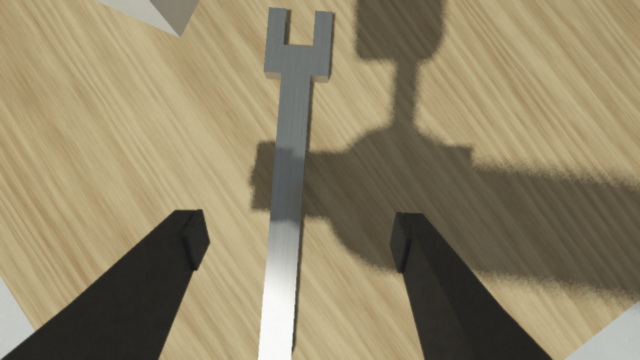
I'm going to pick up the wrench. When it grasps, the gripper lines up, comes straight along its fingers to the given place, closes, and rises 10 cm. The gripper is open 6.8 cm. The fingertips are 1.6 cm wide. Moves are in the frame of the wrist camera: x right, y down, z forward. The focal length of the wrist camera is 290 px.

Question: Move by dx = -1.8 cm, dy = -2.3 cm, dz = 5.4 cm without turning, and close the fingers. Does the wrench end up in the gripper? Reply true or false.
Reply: true

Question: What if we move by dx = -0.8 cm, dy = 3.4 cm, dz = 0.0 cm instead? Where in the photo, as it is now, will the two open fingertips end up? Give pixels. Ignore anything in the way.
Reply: (185, 320) and (370, 321)

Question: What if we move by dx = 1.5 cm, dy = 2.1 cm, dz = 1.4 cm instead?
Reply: (256, 269) and (419, 271)
